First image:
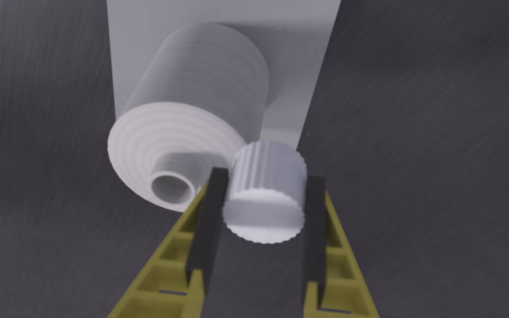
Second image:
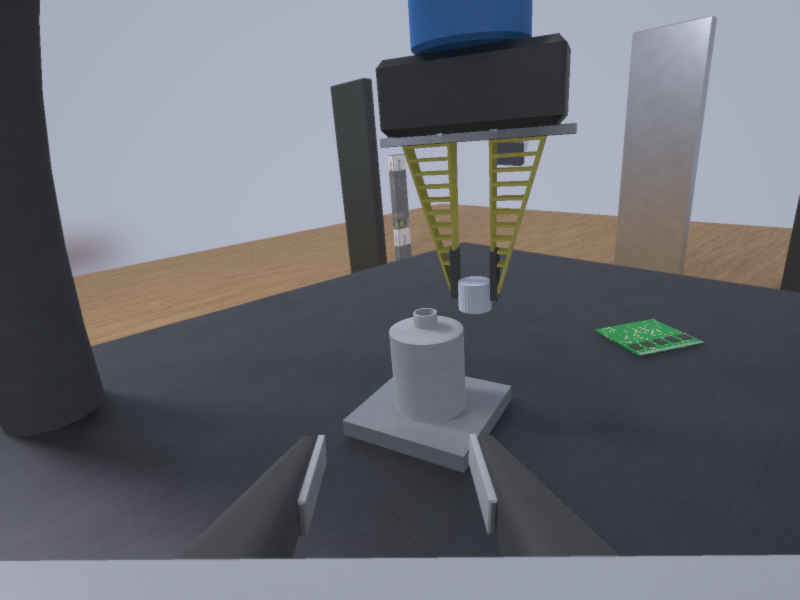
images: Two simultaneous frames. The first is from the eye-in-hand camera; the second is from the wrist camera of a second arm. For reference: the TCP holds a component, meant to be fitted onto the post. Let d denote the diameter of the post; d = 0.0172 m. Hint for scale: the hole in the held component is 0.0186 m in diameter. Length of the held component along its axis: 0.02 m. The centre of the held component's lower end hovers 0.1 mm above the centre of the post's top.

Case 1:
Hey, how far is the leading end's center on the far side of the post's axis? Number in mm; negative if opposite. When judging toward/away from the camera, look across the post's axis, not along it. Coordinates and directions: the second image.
+4

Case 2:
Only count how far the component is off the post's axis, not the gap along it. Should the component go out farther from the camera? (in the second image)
No

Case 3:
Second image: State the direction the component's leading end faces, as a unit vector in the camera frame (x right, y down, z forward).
[0.07, 0.94, 0.33]

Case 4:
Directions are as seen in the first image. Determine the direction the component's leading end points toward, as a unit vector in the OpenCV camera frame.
[0.11, -0.66, 0.74]

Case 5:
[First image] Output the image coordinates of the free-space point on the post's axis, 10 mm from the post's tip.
(163, 211)

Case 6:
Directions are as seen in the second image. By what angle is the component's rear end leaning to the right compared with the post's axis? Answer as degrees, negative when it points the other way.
0

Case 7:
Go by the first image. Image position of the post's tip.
(171, 190)

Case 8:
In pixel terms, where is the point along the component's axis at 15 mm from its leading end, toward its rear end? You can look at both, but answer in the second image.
(474, 288)

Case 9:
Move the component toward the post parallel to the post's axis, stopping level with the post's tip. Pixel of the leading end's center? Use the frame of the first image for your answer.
(269, 168)

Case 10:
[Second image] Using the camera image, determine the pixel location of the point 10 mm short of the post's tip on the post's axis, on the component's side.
(424, 298)

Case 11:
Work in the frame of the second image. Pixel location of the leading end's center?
(475, 308)

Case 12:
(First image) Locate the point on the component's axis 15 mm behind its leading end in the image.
(264, 203)

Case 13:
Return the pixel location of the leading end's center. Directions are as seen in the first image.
(269, 168)

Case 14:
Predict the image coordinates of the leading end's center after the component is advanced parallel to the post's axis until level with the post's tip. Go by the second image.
(475, 308)

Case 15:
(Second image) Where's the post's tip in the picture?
(425, 311)
